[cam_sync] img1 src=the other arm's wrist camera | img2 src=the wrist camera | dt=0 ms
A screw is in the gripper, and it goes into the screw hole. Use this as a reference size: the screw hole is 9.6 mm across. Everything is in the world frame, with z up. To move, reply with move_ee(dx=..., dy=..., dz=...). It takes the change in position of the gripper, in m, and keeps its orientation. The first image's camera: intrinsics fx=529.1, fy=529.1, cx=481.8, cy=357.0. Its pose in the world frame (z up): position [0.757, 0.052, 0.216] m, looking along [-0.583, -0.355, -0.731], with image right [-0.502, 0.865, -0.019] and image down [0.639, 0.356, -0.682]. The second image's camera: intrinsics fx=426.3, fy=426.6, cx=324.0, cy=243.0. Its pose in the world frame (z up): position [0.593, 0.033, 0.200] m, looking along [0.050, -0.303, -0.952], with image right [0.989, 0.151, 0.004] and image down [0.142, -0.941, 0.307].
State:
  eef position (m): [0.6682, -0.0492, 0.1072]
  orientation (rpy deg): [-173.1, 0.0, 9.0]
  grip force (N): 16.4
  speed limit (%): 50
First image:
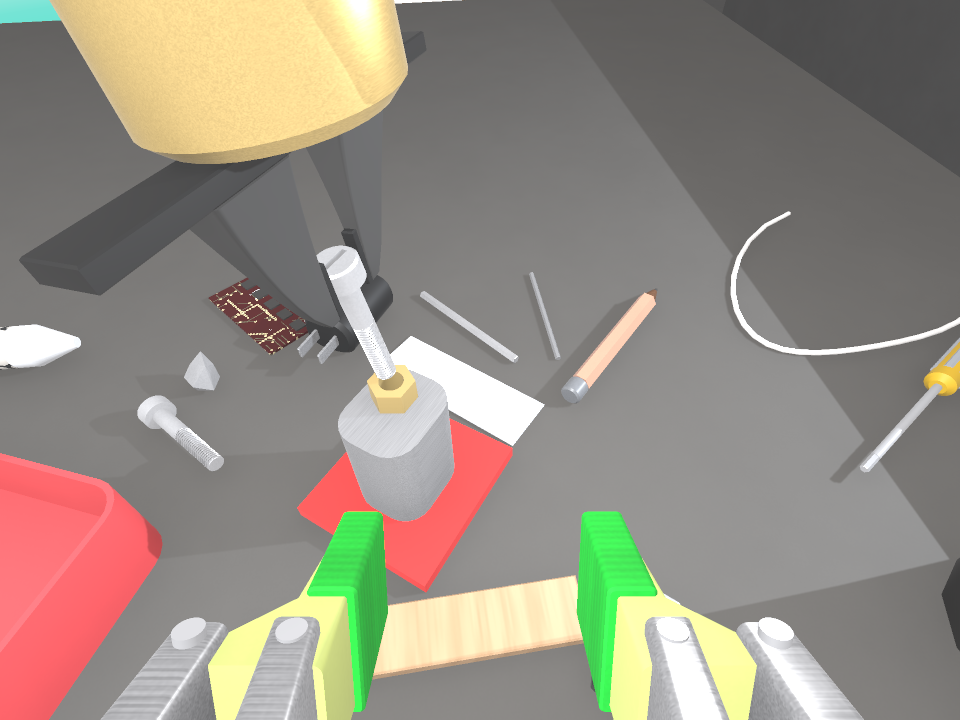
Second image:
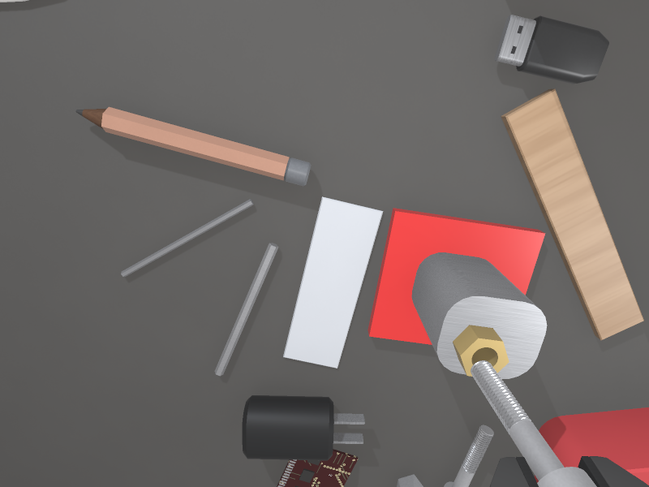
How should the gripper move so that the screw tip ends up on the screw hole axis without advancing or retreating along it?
move_ee(dx=0.0015, dy=0.0030, dz=0.0000)
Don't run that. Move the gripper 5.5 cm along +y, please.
move_ee(dx=0.0000, dy=0.0550, dz=0.0000)
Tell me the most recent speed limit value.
50%
